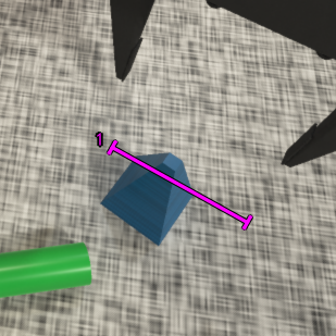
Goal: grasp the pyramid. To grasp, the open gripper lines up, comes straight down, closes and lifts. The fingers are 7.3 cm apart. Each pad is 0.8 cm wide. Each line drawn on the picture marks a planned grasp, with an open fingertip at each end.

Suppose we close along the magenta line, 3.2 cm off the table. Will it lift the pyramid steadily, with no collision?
Yes
